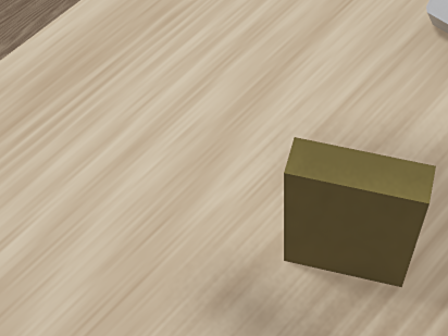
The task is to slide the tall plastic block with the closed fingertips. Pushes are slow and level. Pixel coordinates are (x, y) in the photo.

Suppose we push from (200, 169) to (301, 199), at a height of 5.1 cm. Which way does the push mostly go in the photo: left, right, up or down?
right

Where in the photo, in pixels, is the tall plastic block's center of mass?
(352, 218)

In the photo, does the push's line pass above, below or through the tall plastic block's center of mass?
Through it

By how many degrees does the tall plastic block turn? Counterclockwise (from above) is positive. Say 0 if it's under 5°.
0
